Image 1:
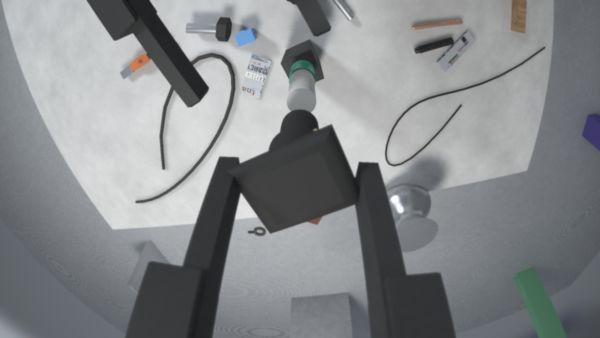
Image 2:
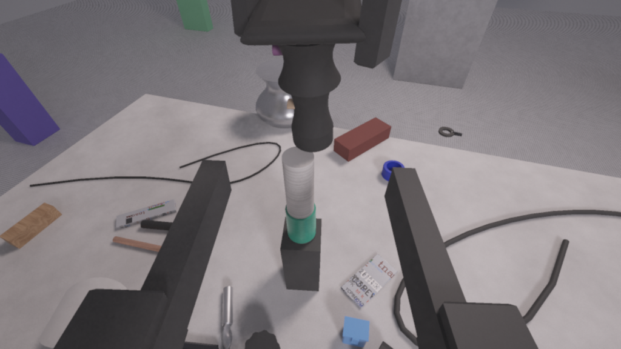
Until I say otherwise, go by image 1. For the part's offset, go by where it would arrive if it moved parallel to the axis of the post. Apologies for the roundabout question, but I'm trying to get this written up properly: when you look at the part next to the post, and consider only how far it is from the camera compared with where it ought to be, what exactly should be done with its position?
Move it closer to the camera

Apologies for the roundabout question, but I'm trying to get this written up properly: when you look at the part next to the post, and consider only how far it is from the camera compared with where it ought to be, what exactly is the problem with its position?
It's too far from the camera

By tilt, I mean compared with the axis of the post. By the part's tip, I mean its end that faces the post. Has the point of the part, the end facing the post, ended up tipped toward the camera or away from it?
Away from it

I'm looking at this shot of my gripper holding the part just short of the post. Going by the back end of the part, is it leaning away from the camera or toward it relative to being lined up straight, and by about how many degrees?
Toward the camera, 5°
